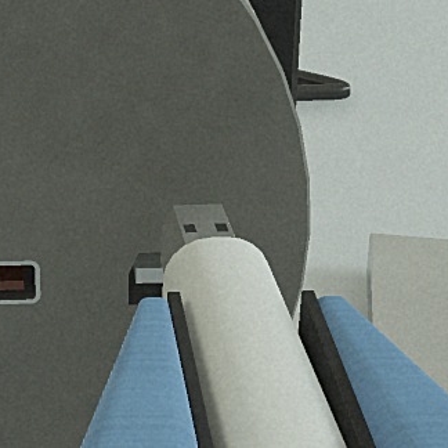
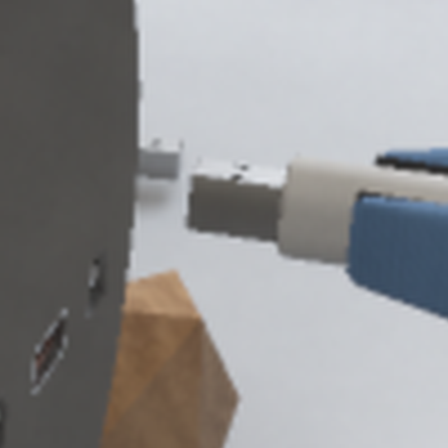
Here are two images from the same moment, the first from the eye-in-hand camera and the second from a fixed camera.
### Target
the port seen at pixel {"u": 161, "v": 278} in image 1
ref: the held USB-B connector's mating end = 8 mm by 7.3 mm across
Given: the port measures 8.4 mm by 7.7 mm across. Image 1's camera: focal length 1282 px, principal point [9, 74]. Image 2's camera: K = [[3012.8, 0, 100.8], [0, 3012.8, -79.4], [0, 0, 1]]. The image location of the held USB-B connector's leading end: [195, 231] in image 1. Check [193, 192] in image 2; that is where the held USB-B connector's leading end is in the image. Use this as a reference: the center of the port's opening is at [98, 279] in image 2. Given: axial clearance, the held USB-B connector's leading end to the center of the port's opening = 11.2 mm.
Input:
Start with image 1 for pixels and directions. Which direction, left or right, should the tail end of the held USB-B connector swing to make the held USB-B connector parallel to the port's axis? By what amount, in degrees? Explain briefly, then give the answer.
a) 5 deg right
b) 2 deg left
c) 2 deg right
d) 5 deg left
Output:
Tip at [195, 231]
30 mm back along its center line: [249, 388]
If it were straight, that would be at [236, 389]
The difference has a component of 12.9 px right
At about 10.7 px/mm, that's 12.9 / 10.7 = 1.2 mm
Its tail end leans asin(1.2 / 30) = 2° that way, so its tip points left
Answer: b

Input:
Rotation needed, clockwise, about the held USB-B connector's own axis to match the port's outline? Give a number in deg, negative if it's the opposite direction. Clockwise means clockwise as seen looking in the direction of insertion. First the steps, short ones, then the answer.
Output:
Across its tip, its midline runs from [161, 232] to [229, 230]
Matched to the port, that would run from [161, 233] to [229, 229]
So it's rolled about 1° clockwise
Answer: -1

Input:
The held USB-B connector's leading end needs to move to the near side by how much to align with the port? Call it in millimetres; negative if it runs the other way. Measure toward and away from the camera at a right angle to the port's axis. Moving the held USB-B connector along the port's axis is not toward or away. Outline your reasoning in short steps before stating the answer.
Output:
Image 1: tip at [195, 231], port at [161, 278]
Image 2: tip at [193, 192], port at [98, 279]
Let g be the gap along the axis, d the offset away from image 1's camera, and s the offset to the right in image 1
s ≈ 5.3 mm
In image 1 it looks -4.6 mm out along the axis: 0.53 g + 0.85 d - 0.03 s = -4.6
In image 2 it looks 10.2 mm out along the axis: 0.98 g + 0.13 d + 0.17 s = 10.2
Solving: g = 11.1 mm, d = -12.1 mm
Answer: -12.1

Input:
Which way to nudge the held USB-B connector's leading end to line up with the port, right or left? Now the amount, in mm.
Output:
left, 5.3 mm

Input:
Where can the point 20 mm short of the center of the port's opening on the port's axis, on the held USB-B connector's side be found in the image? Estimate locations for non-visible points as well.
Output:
[179, 372]

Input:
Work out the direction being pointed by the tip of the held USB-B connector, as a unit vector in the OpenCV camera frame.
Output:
[-0.04, -0.38, 0.92]

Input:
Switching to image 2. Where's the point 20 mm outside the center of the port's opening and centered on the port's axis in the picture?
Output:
[248, 305]

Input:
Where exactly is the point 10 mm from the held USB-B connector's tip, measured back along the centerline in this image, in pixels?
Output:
[270, 203]

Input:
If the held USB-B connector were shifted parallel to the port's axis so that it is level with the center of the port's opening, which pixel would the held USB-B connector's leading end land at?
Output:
[109, 178]

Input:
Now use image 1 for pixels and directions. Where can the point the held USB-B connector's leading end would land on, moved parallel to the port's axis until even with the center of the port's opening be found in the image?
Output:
[183, 186]
